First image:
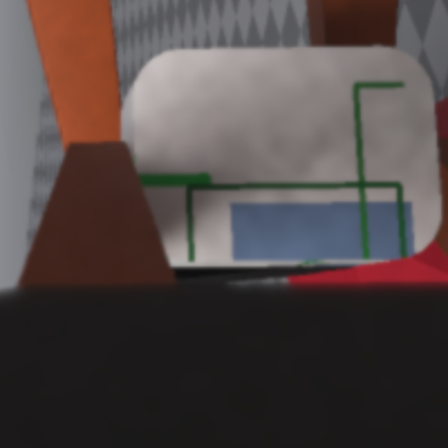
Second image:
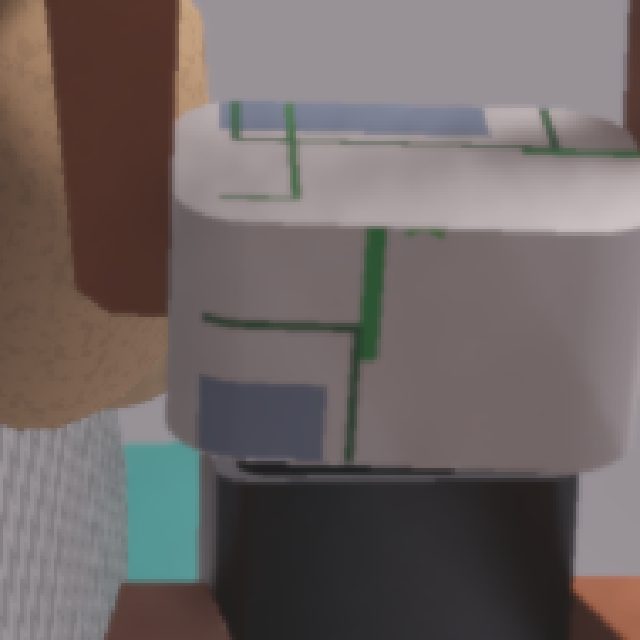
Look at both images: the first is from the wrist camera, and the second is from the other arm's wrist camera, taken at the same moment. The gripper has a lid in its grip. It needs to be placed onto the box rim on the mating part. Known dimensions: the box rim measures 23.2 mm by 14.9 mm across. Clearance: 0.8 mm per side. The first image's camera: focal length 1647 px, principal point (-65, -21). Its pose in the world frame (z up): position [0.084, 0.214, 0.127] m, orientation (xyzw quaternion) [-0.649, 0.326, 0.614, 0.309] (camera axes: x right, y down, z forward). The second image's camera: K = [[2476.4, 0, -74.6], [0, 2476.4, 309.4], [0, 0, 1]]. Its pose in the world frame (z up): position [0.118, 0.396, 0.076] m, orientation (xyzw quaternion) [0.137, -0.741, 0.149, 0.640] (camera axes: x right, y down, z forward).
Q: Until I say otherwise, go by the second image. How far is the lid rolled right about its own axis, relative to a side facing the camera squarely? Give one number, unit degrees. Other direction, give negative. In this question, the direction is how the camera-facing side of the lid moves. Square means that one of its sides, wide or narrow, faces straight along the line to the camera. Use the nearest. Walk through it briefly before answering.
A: Across its leading end, its midline runs from (166, 384) to (617, 401)
Square to the camera, that would run from (168, 375) to (619, 411)
So it's rolled about 5° right
Answer: 5
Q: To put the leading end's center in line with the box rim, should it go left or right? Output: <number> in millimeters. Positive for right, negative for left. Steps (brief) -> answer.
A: Leading end at (390, 393), box rim at (383, 440)
Gap along the axis ≈ 4.8 mm
Pushed straight on, it lands at (387, 464)
Its miss has a component of 4.8 px right
Scale that way ≈ 15.64 px/mm
Offset = 4.8 / 15.64 = 0.3 mm
Answer: -0.3
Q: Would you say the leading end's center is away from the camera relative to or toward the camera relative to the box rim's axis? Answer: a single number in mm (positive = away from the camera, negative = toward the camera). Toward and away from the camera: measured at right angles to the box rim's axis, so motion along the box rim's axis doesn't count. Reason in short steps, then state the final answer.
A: Leading end at (390, 393), box rim at (383, 440)
Gap along the axis ≈ 4.8 mm
Pushed straight on, it lands at (387, 464)
Its miss has a component of 23.4 px toward the camera
Scale that way ≈ 5.04 px/mm
Offset = 23.4 / 5.04 = 4.6 mm
Answer: -4.6
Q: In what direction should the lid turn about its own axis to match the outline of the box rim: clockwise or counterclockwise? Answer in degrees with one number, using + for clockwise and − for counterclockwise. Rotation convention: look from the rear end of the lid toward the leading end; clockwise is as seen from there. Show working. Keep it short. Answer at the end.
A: Across its leading end, its midline runs from (166, 384) to (617, 401)
Matched to the box rim, that would run from (167, 395) to (613, 391)
So it's rolled about 6° clockwise
Answer: -6
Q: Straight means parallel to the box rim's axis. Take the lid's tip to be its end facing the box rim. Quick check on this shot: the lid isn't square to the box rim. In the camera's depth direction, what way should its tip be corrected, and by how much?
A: Toward the camera, 9°
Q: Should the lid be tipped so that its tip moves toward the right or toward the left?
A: Its tip should move toward the right.
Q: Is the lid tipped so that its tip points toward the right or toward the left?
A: Its tip points toward the left.
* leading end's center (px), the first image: (259, 167)
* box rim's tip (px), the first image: (251, 208)
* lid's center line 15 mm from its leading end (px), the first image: (284, 153)
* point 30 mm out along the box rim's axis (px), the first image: (312, 240)
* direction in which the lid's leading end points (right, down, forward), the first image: [0.03, 0.20, 0.98]
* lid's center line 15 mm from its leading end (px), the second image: (406, 174)
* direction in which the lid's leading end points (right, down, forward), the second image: [0.01, 0.90, 0.43]
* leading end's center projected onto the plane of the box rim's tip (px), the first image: (250, 164)
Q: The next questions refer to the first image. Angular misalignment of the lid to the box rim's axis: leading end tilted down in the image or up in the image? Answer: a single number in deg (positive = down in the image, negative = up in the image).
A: 9
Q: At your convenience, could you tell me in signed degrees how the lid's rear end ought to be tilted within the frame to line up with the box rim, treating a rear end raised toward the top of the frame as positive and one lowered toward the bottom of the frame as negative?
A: -9°
